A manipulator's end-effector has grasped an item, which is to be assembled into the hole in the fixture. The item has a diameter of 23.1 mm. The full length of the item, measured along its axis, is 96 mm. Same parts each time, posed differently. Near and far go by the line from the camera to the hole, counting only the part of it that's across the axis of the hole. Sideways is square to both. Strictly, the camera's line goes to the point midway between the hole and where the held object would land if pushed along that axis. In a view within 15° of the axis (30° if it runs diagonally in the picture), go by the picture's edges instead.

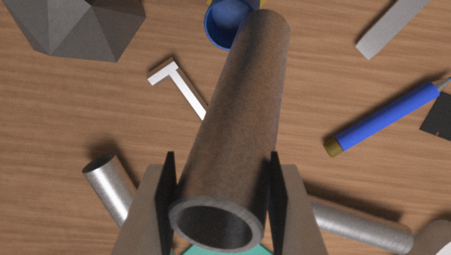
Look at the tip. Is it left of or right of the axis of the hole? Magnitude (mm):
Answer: right, 15.4 mm
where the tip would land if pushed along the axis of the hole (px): (264,27)

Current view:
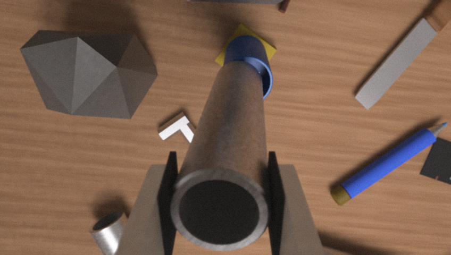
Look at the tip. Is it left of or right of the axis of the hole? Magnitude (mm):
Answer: left, 4.1 mm
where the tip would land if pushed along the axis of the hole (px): (238,82)

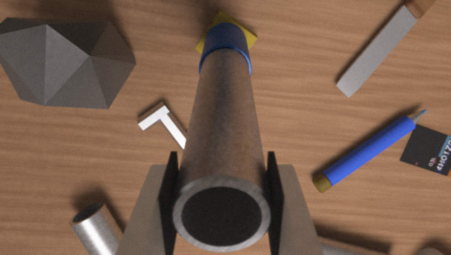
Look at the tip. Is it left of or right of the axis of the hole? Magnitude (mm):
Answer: 0.0 mm
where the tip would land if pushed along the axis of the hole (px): (225,70)

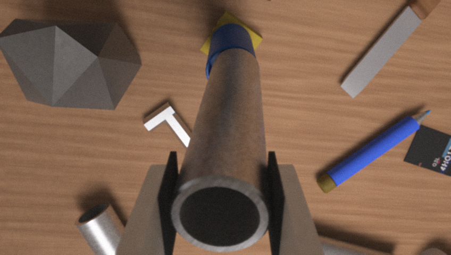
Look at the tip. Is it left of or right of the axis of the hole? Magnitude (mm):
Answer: right, 1.8 mm
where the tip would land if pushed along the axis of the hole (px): (235,69)

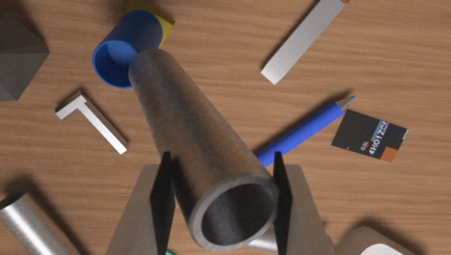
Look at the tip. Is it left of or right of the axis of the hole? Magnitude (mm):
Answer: right, 15.3 mm
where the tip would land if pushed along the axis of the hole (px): (157,65)

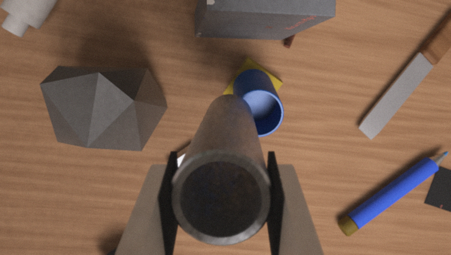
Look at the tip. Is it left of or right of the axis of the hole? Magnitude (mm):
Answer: left, 14.8 mm
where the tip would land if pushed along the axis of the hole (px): (229,115)

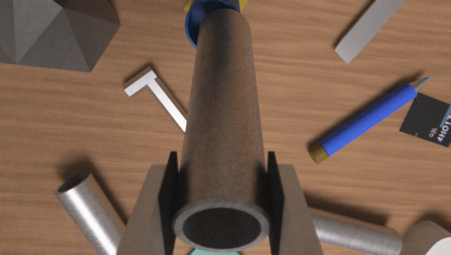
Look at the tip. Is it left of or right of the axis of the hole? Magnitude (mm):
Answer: right, 5.3 mm
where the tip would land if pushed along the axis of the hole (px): (225,32)

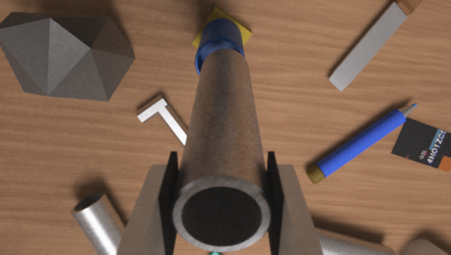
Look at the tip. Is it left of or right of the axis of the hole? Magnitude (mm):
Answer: right, 2.7 mm
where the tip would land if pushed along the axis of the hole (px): (225,64)
